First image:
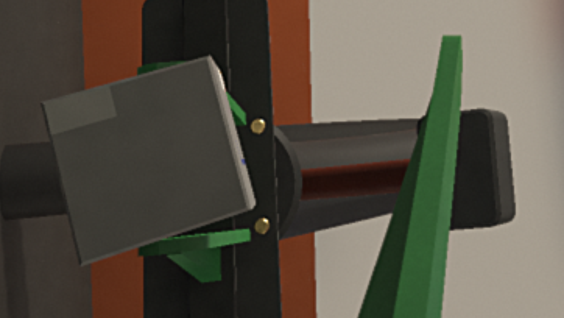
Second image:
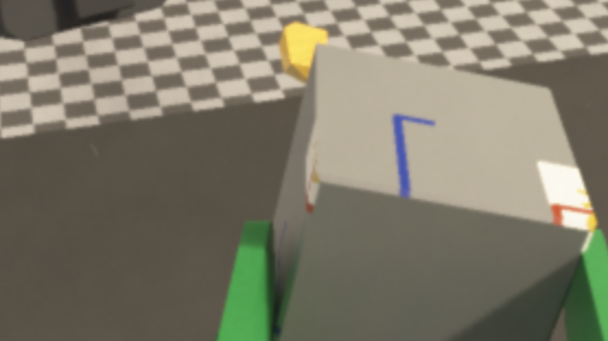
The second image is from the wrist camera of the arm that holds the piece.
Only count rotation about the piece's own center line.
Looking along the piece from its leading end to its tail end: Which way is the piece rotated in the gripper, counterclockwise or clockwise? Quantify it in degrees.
counterclockwise, 13 degrees

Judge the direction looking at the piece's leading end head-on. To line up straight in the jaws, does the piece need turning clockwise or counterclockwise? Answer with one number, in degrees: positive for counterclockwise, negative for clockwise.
-13
